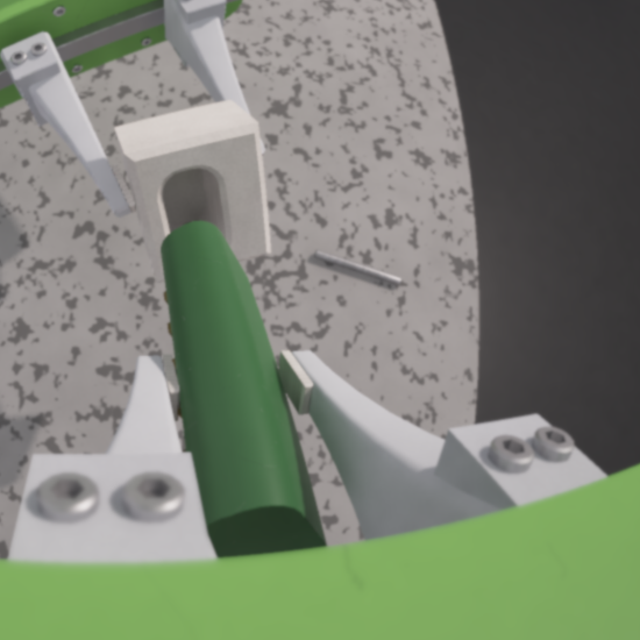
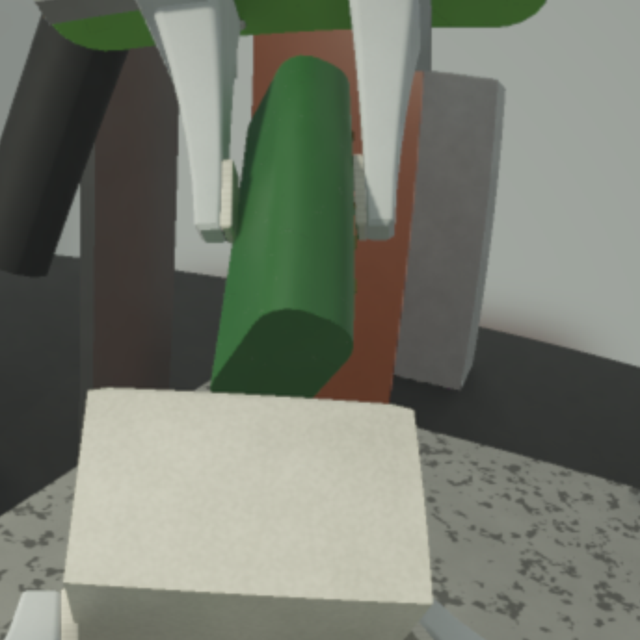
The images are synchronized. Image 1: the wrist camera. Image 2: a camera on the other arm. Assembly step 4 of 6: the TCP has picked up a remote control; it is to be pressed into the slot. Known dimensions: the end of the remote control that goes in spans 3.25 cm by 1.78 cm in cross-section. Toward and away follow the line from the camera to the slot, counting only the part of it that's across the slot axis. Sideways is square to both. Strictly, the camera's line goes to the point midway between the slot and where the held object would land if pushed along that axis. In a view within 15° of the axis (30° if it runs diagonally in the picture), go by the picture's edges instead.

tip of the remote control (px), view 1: x=206, y=269
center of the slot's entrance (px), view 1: x=196, y=218
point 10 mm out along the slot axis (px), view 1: x=204, y=233
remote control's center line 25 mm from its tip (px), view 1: x=221, y=327
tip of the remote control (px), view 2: x=278, y=370
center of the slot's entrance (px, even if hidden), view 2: x=260, y=489
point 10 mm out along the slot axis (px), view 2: x=260, y=435
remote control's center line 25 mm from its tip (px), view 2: x=287, y=271
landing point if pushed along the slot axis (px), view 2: x=281, y=496
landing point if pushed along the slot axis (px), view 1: x=186, y=226
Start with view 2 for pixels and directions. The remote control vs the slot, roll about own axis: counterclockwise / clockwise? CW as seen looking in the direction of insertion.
counterclockwise
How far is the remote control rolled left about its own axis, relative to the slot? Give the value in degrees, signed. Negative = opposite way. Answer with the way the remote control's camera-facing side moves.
-19.4
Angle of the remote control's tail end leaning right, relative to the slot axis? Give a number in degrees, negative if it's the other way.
6.2
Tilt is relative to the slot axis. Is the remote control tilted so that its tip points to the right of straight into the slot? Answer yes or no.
no
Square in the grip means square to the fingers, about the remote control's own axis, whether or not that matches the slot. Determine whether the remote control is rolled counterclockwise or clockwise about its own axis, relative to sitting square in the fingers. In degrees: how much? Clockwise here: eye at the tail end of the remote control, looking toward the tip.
31.9° counterclockwise
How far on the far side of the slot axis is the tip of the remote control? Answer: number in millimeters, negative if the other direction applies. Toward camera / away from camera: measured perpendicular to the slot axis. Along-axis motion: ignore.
2
